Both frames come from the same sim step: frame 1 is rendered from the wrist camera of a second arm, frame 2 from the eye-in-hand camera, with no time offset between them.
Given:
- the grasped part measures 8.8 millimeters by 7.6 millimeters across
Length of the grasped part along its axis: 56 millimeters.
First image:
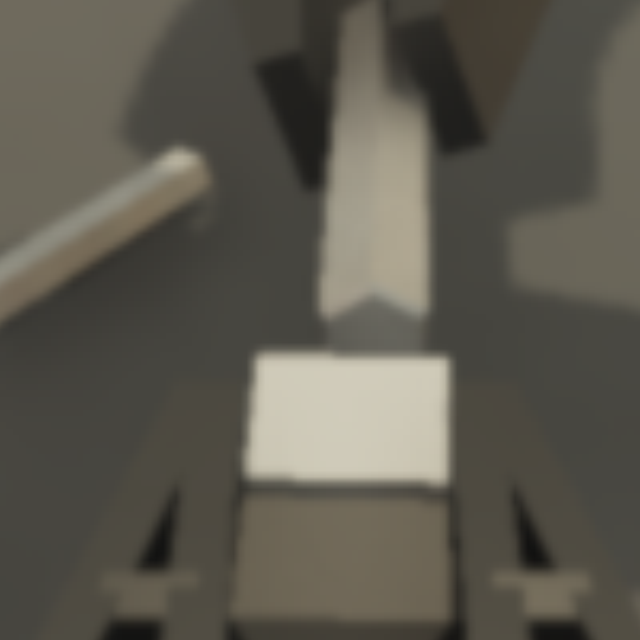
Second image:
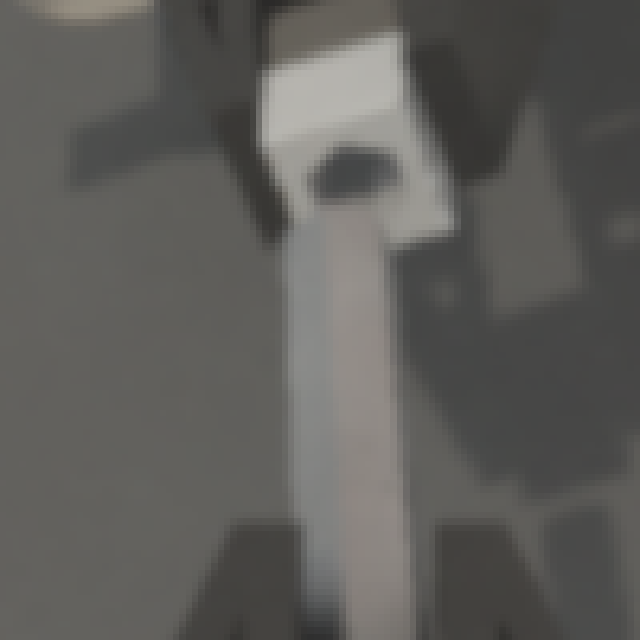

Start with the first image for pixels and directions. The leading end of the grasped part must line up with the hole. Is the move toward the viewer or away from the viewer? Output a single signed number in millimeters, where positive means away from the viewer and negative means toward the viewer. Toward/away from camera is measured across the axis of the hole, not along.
0.9
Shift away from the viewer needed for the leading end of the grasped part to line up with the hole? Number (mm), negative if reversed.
0.9
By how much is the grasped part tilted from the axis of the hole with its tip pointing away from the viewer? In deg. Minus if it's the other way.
-9
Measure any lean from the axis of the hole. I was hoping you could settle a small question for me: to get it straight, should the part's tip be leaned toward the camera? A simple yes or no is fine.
No
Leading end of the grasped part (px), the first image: [374, 342]
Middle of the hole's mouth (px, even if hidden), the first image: [352, 433]
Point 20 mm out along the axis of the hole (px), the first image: [360, 248]
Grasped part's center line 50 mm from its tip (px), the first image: [383, 57]
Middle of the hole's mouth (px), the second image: [358, 187]
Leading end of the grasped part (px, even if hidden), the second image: [338, 238]
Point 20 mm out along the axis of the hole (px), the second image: [357, 331]
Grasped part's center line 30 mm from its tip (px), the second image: [358, 539]
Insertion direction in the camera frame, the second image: [0.01, -0.39, 0.92]
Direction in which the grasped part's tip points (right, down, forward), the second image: [-0.05, -0.52, 0.85]
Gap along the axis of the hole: 8.3 mm
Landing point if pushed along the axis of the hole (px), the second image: [339, 183]
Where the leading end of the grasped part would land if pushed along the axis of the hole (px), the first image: [371, 423]
